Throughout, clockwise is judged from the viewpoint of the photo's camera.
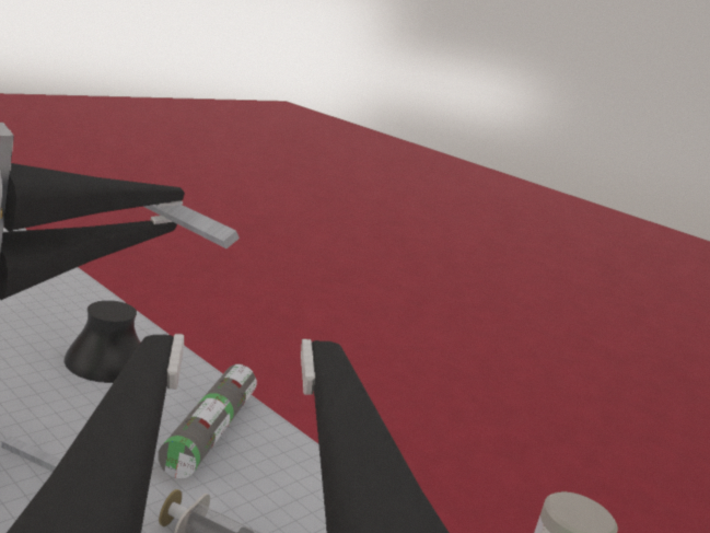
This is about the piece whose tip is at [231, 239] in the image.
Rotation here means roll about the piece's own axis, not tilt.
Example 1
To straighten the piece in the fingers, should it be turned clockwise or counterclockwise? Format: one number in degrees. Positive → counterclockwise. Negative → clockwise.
-30

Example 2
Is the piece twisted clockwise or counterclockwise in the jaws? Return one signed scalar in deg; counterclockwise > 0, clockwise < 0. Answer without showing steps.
30
